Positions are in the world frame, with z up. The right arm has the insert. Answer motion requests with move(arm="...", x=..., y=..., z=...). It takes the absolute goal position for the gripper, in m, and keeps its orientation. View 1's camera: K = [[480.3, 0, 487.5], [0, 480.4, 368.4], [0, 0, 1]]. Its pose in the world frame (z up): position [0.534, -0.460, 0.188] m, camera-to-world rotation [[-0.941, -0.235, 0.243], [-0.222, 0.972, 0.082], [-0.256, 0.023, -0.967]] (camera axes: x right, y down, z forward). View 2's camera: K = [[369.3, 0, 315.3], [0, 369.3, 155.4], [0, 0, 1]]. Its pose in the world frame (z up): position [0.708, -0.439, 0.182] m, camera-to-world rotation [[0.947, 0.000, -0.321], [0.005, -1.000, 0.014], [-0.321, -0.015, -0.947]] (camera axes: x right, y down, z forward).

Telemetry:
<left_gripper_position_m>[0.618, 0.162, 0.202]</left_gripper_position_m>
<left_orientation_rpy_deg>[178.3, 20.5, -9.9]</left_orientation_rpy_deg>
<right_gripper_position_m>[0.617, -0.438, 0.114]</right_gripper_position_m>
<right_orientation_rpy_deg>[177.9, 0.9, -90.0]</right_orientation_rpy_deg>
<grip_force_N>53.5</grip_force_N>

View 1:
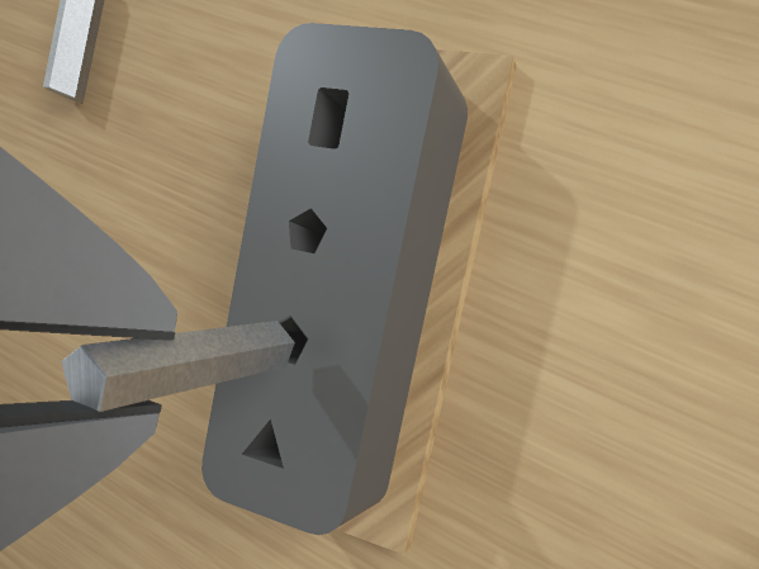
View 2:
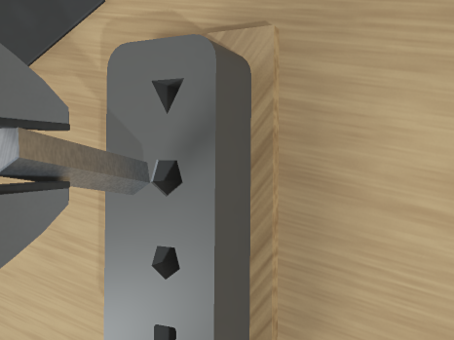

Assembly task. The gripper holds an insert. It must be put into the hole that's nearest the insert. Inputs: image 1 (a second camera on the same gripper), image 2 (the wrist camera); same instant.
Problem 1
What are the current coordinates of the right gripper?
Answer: [0.617, -0.438, 0.114]
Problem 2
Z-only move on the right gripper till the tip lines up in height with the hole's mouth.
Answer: move(arm="right", x=0.617, y=-0.438, z=0.105)
